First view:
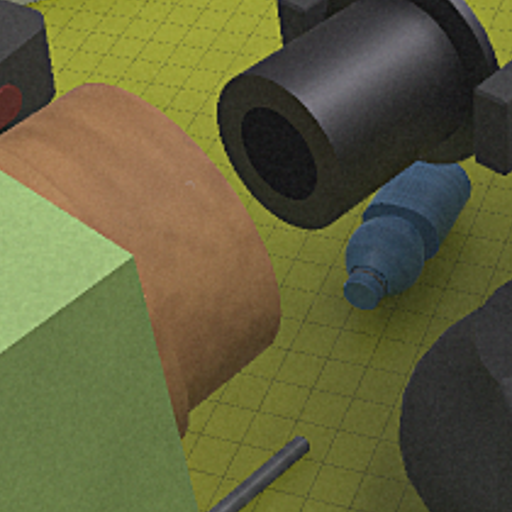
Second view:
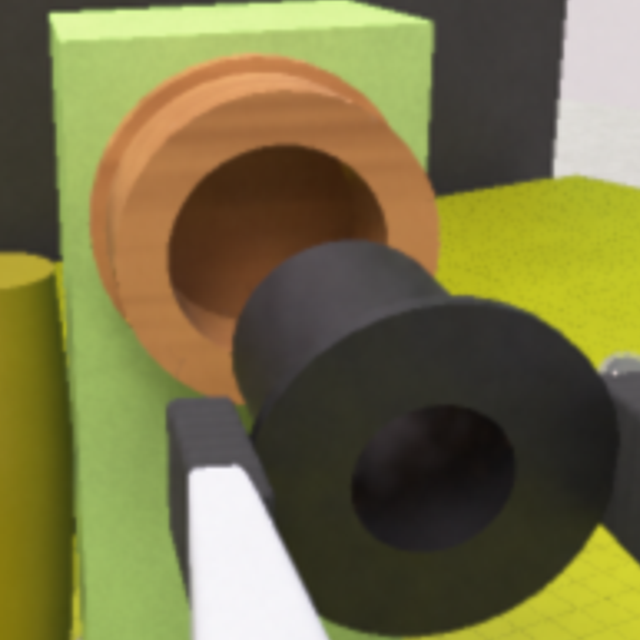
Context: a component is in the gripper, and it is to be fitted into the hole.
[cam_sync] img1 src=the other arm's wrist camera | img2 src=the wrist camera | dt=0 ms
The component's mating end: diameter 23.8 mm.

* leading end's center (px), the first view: (278, 154)
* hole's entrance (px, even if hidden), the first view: (166, 224)
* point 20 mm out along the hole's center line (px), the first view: (277, 143)
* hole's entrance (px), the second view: (278, 255)
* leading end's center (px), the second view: (341, 346)
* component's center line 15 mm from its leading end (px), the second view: (383, 407)
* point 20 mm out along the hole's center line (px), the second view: (316, 304)
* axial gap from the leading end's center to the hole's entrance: 21.9 mm
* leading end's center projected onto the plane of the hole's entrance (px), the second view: (296, 287)
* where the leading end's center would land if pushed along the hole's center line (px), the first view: (159, 241)
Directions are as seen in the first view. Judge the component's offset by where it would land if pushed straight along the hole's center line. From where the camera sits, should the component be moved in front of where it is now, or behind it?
in front
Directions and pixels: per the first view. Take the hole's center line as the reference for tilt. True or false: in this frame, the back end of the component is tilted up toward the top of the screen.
False
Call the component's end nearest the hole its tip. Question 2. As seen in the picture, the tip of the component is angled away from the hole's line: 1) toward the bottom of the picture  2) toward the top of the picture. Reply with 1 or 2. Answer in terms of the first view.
2
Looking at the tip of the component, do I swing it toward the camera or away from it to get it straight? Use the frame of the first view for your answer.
Away
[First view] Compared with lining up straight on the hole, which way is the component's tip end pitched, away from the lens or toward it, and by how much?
Toward the lens, 3°
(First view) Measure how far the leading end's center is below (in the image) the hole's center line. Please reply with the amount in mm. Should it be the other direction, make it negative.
1.2
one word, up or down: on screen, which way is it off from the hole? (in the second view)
down
